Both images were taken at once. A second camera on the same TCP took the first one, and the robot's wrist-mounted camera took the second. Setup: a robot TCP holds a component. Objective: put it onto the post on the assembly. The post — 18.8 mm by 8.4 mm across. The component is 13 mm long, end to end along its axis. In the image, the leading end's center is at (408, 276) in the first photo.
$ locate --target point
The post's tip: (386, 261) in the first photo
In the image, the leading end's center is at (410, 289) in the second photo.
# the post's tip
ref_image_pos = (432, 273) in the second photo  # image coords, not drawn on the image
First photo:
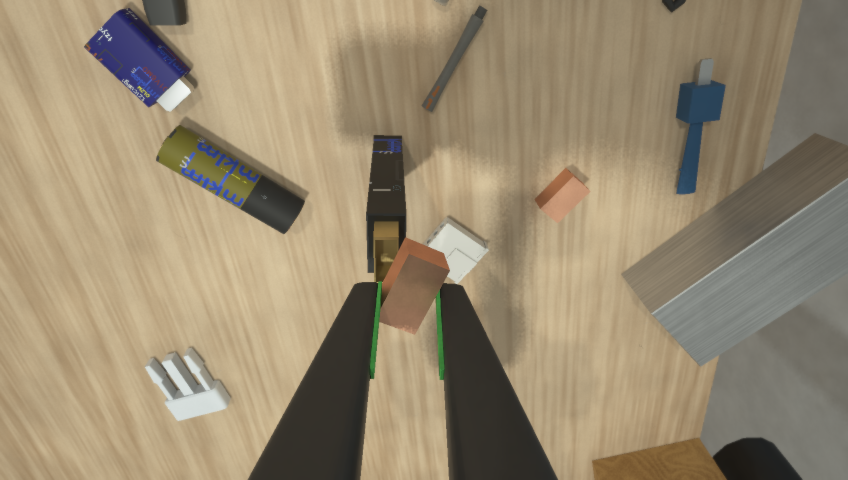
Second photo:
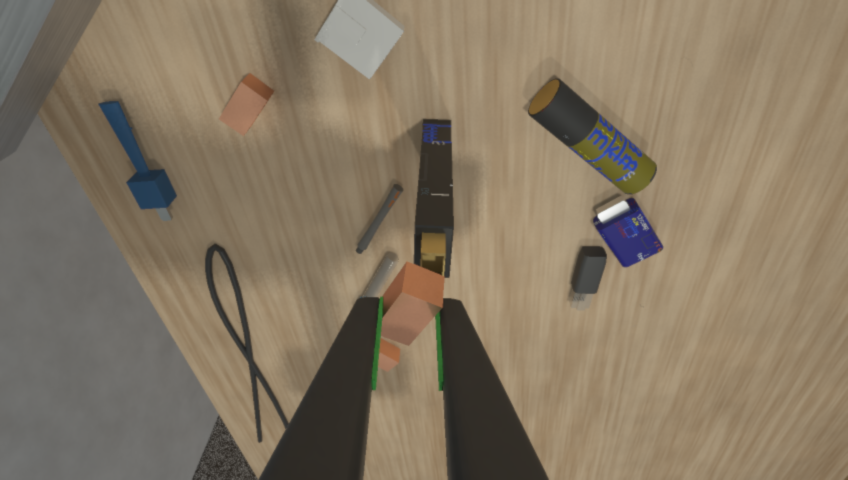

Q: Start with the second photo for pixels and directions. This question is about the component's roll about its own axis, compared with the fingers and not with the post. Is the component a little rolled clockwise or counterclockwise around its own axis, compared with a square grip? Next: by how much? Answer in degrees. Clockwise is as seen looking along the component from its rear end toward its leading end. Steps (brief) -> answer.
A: Across its leading end, its midline runs from (391, 282) to (428, 296)
Square in the fingers, that would run from (389, 287) to (430, 291)
So it's rolled about 25° clockwise
Answer: Clockwise, 25°

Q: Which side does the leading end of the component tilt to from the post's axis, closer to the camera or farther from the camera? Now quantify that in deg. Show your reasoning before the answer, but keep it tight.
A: Leading end at (410, 289)
10 mm back along its center line: (406, 312)
If it were straight, that would be at (408, 310)
The difference has a component of 2.3 px farther from the camera
At about 2.19 px/mm, that's 2.3 / 2.19 = 1.1 mm
Its rear end leans asin(1.1 / 10) = 6° that way, so its leading end points closer to the camera
Answer: Closer, 6°

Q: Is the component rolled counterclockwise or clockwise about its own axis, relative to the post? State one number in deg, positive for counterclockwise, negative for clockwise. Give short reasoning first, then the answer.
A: Across its leading end, its midline runs from (391, 282) to (428, 296)
Matched to the post, that would run from (389, 287) to (430, 291)
So it's rolled about 25° clockwise
Answer: -25
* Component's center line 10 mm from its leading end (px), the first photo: (411, 290)
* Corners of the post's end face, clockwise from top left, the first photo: (373, 236), (398, 236), (398, 284), (374, 284)
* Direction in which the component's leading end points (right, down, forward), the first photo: [-0.11, -0.36, 0.93]
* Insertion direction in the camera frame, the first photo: [-0.06, -0.46, 0.89]
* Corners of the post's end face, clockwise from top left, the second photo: (420, 252), (445, 253), (442, 293), (419, 292)
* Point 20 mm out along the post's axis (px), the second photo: (430, 315)
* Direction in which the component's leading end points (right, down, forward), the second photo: [0.09, -0.69, 0.72]
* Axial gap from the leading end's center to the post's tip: 8.9 mm
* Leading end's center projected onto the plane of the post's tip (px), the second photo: (411, 272)
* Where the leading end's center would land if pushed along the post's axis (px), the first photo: (407, 262)

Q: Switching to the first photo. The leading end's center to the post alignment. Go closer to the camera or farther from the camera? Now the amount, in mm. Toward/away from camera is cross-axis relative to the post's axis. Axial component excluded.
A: Closer, 0.5 mm
